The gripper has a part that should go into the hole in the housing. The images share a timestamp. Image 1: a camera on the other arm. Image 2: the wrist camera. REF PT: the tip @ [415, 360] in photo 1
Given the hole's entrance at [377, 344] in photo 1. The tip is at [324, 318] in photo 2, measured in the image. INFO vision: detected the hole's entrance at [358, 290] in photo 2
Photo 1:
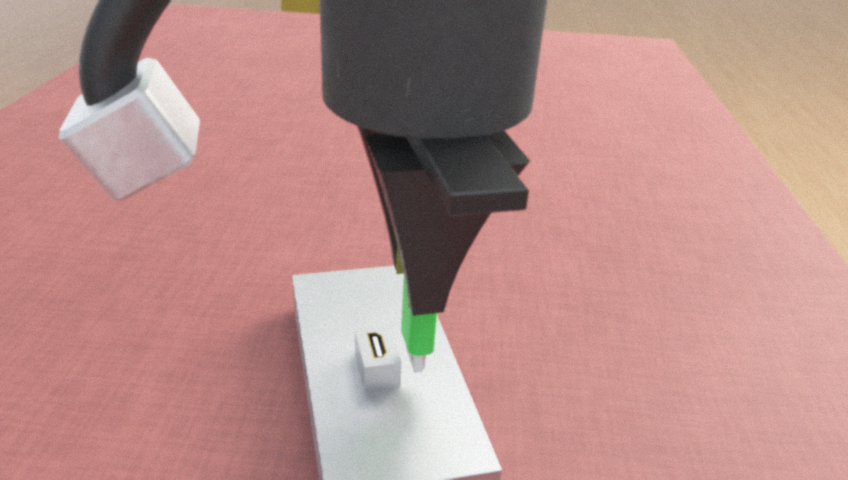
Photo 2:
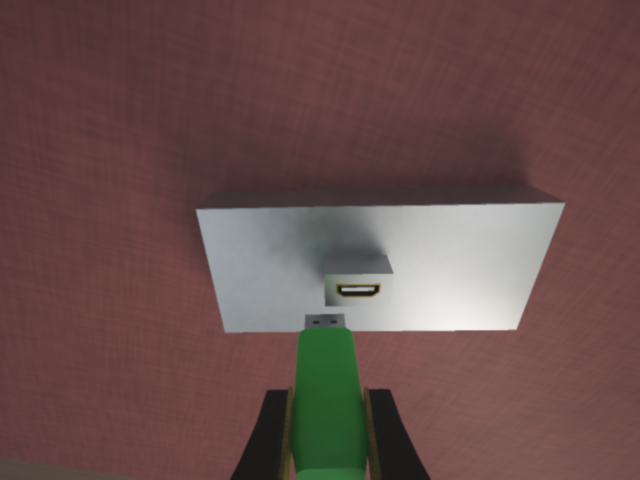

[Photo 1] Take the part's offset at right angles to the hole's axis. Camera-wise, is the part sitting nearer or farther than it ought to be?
nearer

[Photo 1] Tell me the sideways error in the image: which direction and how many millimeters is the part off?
Right, 14.4 mm

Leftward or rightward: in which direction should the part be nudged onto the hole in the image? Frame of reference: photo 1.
Leftward

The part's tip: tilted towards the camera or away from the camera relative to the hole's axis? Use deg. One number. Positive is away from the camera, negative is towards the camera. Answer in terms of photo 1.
-2

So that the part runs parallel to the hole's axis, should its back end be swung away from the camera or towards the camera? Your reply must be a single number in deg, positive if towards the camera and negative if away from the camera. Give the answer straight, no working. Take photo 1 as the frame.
2
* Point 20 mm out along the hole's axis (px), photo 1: [378, 301]
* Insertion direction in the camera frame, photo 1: [-0.05, 0.85, 0.52]
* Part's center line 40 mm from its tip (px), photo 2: [329, 434]
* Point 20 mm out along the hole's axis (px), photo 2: [365, 334]
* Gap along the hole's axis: 0.3 mm
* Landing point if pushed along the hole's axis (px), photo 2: [324, 317]
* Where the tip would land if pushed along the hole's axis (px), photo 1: [415, 361]
